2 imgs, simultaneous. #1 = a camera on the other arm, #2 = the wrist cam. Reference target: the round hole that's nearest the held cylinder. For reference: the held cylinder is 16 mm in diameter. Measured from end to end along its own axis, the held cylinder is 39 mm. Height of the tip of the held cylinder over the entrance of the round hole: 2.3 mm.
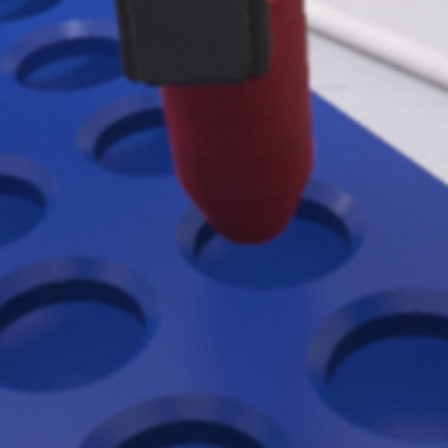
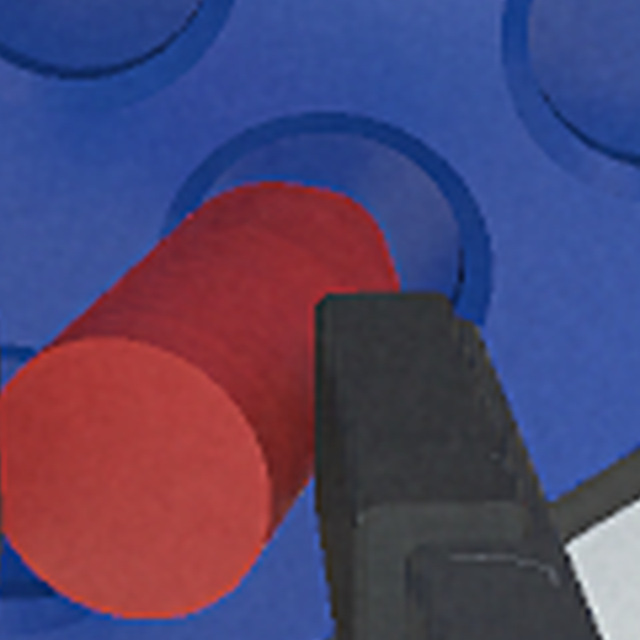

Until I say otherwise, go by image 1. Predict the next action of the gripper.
Swing the held cylinder's rear end 14° away from the camera, pivoting on its tip. Move the held cylinder 2.2 mm right. Then slide it straight in.
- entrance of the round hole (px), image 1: (270,228)
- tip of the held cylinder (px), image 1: (251,214)
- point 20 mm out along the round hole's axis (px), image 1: (259,86)
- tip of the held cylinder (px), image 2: (319,257)
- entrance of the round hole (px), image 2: (322,276)
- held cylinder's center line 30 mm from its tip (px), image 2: (176,420)
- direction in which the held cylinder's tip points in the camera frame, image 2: [0.35, -0.37, 0.86]
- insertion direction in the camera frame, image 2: [0.11, -0.38, 0.92]
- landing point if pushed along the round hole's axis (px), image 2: (319,246)
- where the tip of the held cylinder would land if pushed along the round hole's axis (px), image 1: (252,229)
